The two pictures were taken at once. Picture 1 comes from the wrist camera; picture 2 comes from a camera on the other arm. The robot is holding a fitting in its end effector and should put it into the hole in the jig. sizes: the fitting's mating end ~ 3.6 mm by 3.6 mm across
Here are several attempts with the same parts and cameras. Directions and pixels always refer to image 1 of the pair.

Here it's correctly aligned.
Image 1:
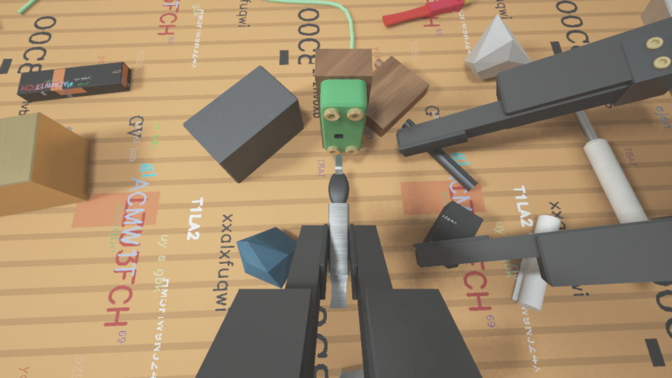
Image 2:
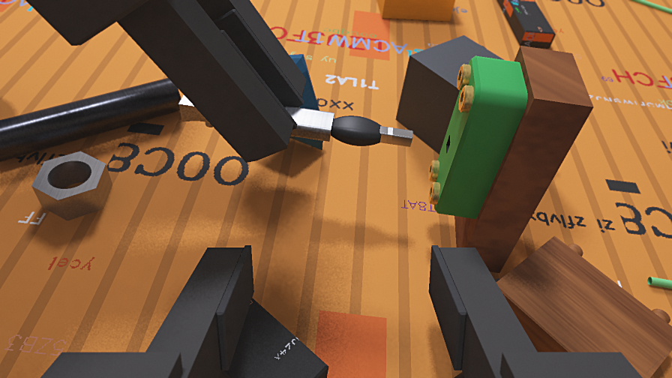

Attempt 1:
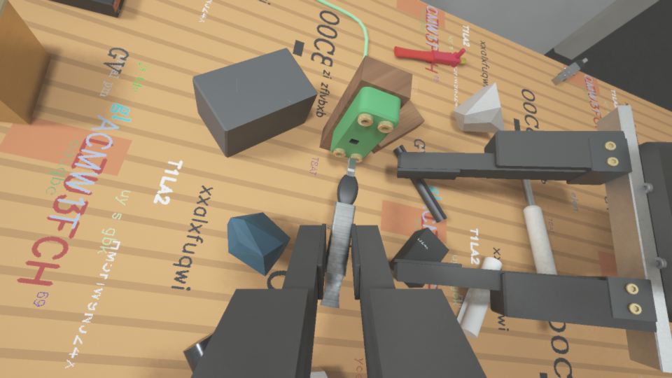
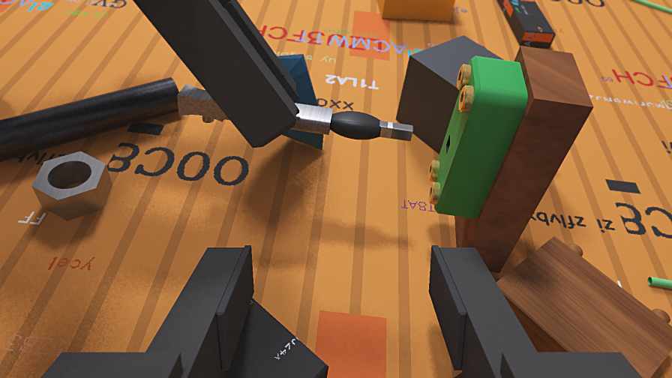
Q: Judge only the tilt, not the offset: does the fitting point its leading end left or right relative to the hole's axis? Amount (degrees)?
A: 0°
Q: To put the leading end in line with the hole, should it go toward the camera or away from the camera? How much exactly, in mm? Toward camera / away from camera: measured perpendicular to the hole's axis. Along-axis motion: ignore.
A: 1.9 mm away
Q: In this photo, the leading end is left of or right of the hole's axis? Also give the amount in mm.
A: 0.6 mm right
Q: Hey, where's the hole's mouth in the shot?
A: (354, 141)
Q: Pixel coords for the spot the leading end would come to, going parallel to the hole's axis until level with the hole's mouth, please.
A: (355, 139)
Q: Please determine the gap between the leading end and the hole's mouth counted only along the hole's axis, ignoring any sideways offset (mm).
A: 11.0

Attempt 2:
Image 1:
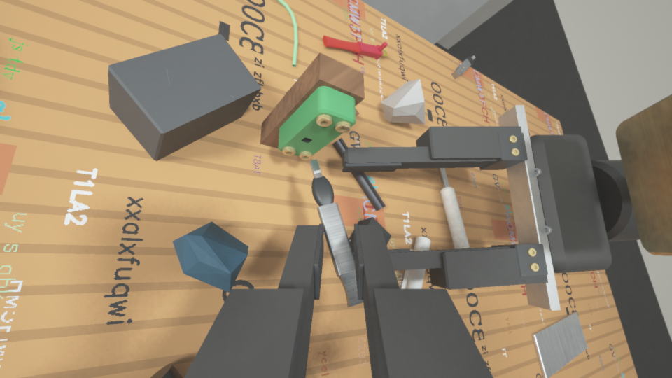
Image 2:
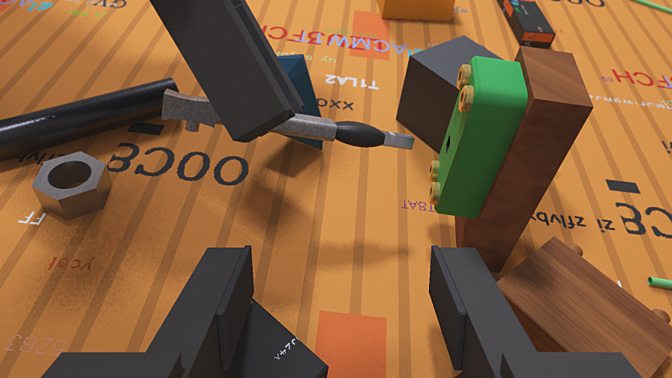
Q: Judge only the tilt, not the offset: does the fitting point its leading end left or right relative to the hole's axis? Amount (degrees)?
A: 16° left
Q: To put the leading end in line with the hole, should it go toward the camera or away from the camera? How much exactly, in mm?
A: 0.4 mm toward
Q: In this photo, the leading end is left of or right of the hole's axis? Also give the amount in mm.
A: 3.4 mm right
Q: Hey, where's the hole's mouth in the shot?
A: (306, 140)
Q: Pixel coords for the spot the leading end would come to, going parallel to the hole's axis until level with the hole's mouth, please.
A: (313, 140)
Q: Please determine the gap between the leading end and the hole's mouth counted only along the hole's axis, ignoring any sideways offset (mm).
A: 11.0
